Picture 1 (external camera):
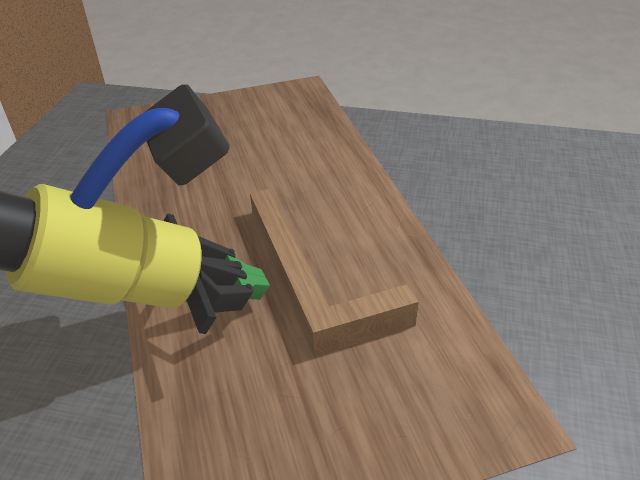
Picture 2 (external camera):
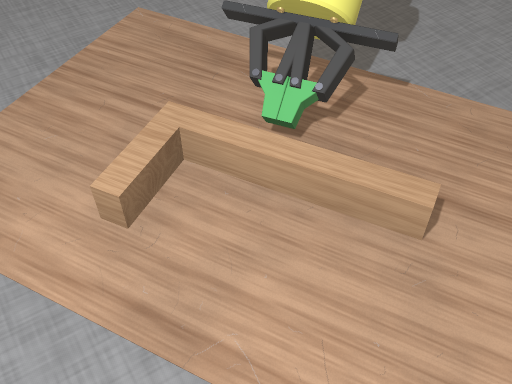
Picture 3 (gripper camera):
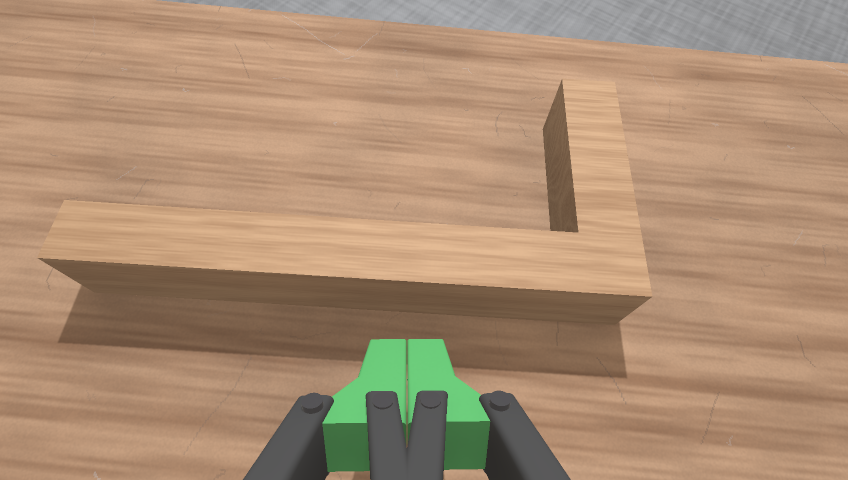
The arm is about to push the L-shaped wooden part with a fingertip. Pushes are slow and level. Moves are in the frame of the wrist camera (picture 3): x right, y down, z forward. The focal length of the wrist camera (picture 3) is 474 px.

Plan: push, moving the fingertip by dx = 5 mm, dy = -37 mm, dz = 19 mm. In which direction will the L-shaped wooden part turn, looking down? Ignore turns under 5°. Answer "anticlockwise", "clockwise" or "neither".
neither
